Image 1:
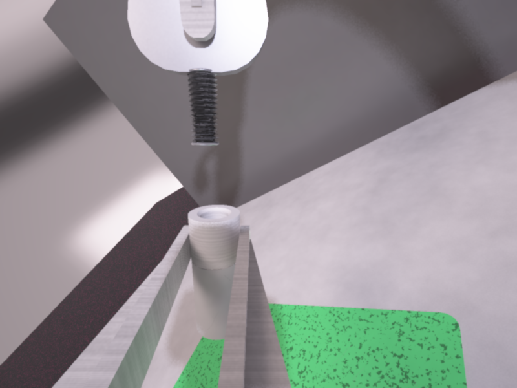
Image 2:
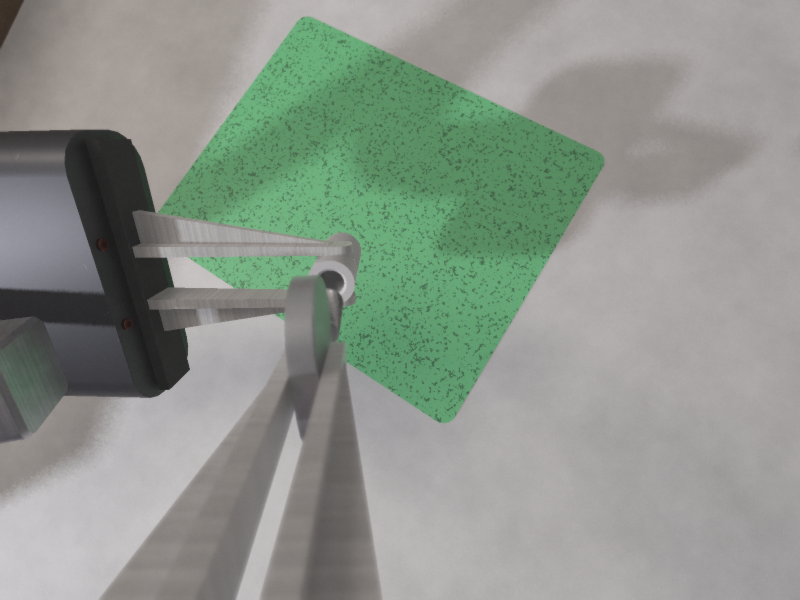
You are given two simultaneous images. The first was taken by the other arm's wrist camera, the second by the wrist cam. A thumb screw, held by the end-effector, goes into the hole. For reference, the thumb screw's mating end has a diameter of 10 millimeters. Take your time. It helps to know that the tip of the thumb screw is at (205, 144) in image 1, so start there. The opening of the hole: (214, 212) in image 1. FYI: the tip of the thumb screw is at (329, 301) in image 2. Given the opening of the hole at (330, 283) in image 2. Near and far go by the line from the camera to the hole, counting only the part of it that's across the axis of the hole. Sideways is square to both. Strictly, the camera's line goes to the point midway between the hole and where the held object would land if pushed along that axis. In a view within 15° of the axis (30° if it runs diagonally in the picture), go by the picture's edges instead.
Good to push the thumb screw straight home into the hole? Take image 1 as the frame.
Not yet. Move the thumb screw 1.9 mm to the right and 3.0 mm toward the viewer. Then push it straight in.
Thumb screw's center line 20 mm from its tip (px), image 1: (202, 84)
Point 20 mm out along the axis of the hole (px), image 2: (323, 303)
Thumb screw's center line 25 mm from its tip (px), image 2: (320, 336)
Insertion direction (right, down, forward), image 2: [-0.04, -0.38, 0.92]
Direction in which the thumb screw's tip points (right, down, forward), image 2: [-0.07, -0.38, 0.92]
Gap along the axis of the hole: 24.5 mm
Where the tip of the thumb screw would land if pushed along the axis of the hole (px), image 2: (336, 277)
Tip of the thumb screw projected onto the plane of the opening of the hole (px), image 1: (209, 210)
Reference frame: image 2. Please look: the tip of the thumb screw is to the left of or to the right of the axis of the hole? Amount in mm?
1.5 mm right
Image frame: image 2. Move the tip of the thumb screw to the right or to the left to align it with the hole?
Left
